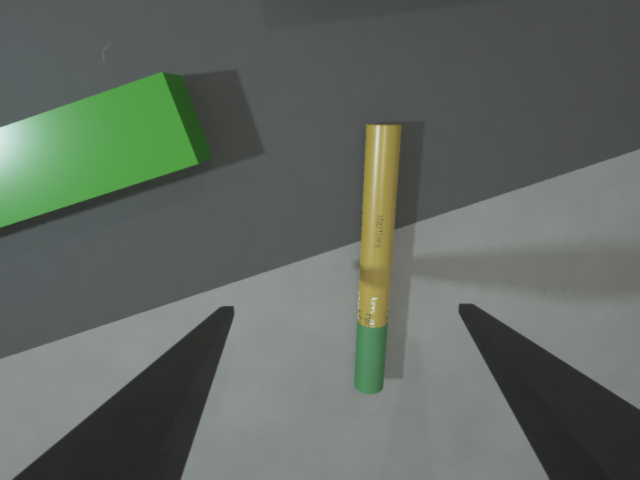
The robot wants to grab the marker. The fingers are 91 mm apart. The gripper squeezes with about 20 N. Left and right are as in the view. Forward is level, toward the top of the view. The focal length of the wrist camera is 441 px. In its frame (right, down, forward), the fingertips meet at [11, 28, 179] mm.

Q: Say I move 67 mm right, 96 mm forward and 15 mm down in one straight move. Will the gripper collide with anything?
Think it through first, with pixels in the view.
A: Path of the gripper's tip: [346, 308] to [529, 56]
Height above the table: 55 mm to 40 mm
Nothing is in the way.
Answer: No

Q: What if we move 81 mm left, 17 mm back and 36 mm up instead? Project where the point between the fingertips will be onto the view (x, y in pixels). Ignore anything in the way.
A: [111, 402]

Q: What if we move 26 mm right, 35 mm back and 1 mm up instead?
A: [406, 383]

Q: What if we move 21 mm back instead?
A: [345, 354]
